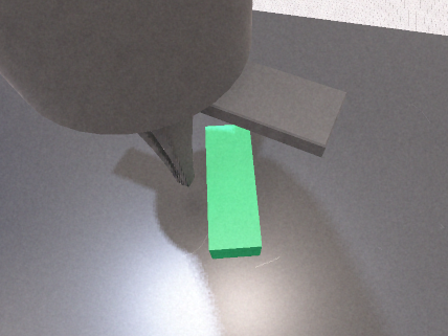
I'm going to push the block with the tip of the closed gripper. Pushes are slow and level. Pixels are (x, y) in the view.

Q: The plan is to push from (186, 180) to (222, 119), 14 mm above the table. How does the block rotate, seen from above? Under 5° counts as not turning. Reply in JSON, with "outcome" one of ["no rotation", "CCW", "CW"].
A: {"outcome": "CW"}
